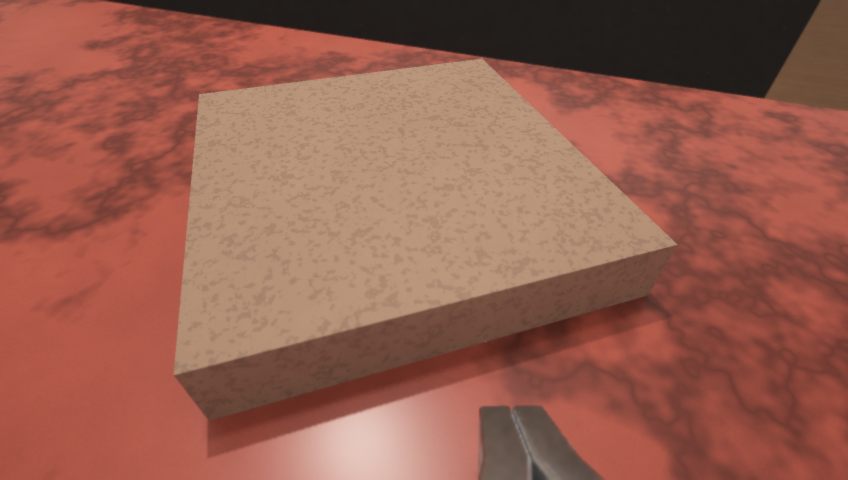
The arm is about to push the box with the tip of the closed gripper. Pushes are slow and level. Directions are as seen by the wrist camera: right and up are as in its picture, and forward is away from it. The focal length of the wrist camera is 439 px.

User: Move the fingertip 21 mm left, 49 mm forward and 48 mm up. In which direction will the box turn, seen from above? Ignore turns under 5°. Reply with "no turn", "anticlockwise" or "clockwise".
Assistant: no turn

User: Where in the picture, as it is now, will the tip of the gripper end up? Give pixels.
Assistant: [423, 240]

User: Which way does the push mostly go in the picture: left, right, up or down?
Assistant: up

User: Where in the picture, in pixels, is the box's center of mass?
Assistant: [390, 179]

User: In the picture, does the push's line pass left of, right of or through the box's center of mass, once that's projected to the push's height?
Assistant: Through it
